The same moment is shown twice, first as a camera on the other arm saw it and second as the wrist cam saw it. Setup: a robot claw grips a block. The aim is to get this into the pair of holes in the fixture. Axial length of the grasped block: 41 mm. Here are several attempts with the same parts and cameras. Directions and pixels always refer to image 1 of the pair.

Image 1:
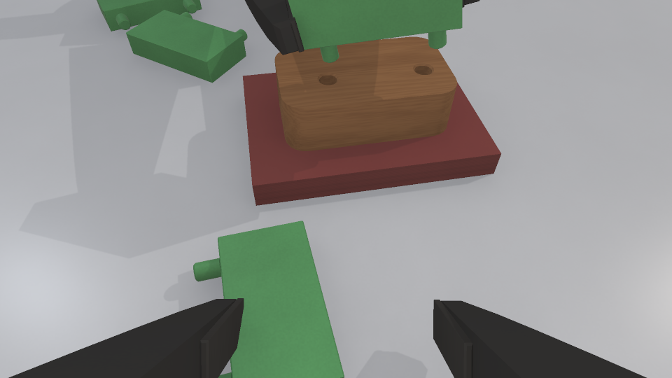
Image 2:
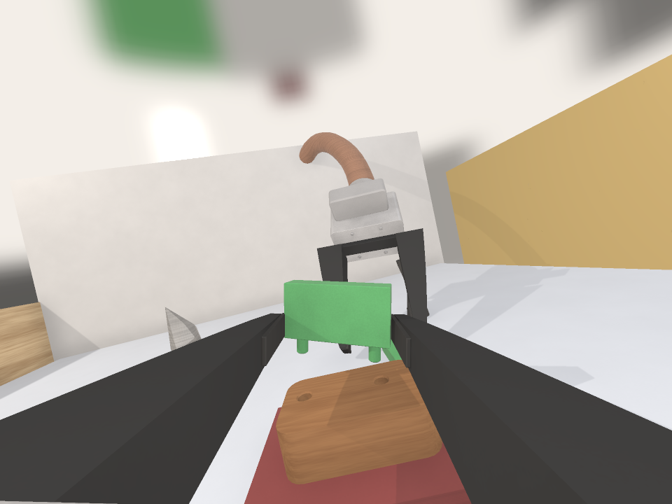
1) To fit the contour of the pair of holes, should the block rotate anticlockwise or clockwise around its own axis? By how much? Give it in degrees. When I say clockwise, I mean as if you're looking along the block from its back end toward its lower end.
15° anticlockwise

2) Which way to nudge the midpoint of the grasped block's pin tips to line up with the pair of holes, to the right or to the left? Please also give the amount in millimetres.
1.9 mm left

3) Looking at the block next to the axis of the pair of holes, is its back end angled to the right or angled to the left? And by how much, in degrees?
12° left

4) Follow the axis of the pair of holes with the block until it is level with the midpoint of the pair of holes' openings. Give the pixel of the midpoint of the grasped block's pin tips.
(380, 83)

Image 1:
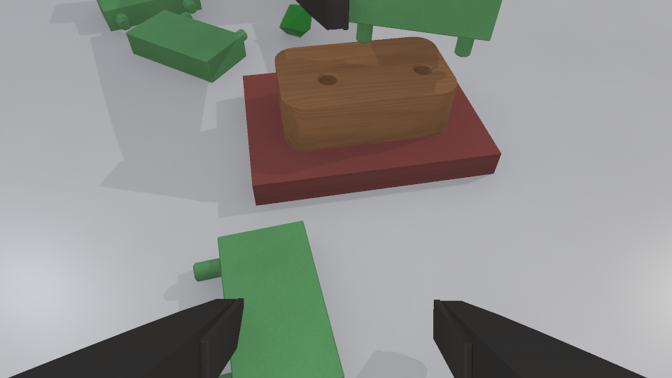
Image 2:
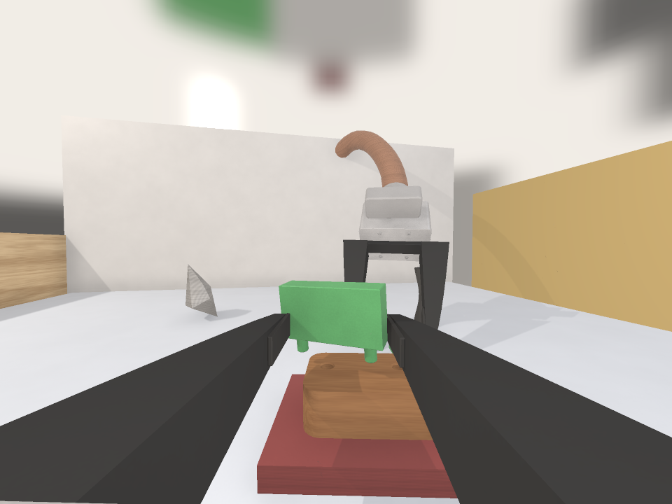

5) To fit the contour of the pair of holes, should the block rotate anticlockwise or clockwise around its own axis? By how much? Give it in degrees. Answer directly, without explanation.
22° anticlockwise

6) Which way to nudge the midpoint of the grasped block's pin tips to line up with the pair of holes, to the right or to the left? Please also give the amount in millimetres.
13.6 mm left

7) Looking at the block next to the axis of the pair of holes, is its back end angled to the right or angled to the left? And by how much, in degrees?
2° right

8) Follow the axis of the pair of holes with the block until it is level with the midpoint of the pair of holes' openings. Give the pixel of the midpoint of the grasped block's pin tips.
(409, 64)

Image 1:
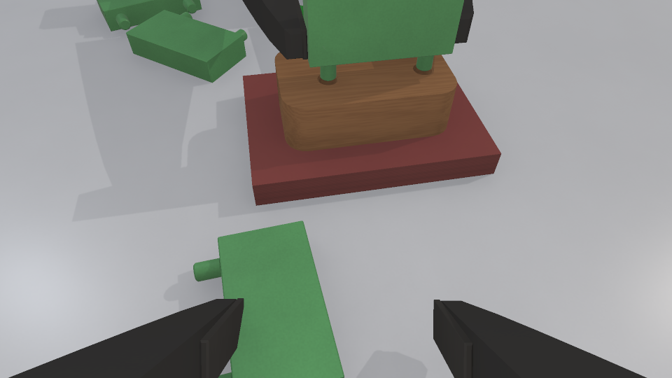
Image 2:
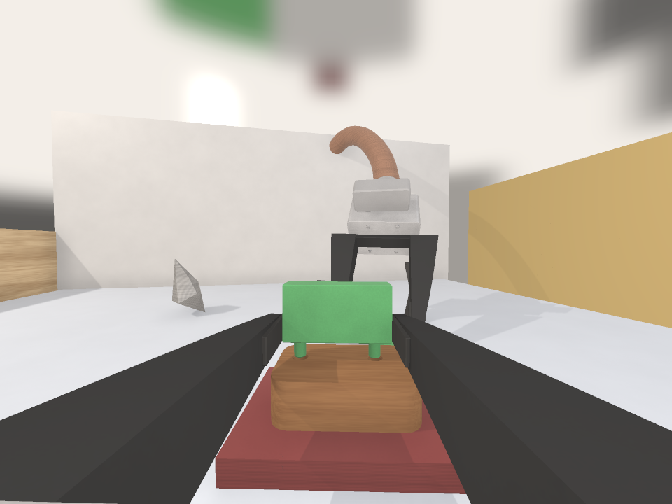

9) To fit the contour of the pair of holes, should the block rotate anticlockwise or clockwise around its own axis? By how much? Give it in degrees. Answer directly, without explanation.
0°

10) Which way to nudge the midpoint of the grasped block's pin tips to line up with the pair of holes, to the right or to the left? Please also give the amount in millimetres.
0.0 mm

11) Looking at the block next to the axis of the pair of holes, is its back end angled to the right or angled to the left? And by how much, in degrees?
0°

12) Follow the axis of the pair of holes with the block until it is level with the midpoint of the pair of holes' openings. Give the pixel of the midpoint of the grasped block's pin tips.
(376, 73)

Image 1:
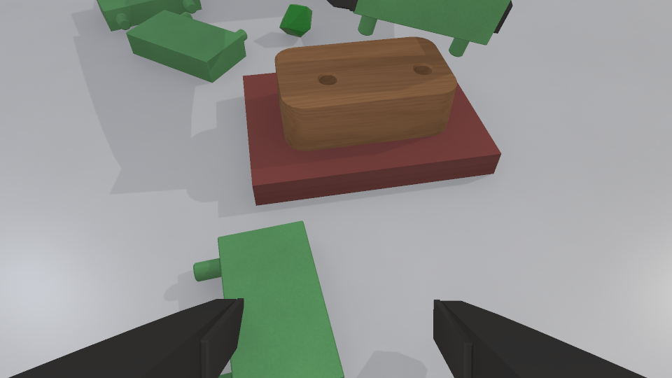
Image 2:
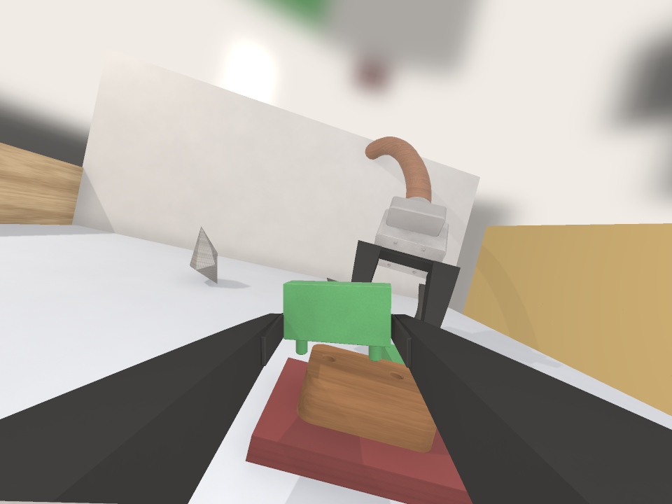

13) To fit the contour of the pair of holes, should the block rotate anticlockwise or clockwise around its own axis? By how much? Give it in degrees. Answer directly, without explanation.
10° anticlockwise

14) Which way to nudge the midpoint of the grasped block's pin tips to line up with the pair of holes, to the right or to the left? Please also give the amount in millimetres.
13.0 mm left

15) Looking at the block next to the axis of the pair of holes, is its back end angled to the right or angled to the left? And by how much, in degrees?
13° right

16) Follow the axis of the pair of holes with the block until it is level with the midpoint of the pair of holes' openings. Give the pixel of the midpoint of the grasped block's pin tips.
(408, 57)
